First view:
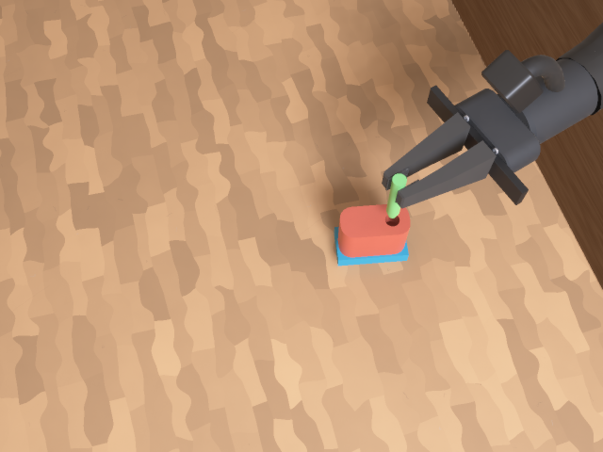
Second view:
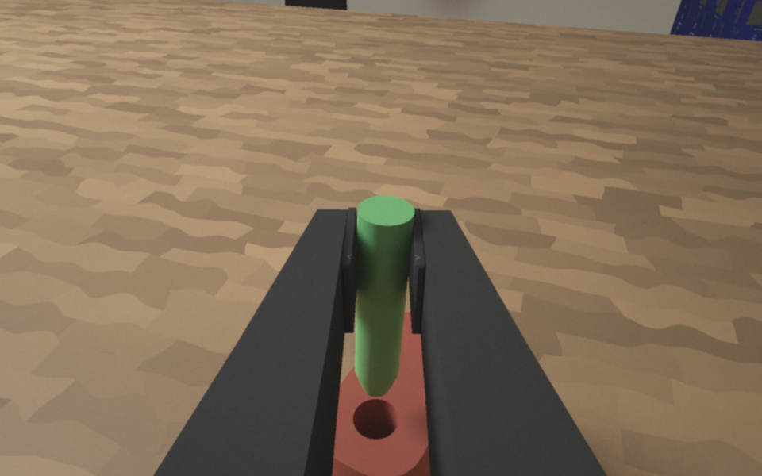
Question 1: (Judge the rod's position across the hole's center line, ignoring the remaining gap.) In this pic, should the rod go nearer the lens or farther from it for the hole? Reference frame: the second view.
Nearer
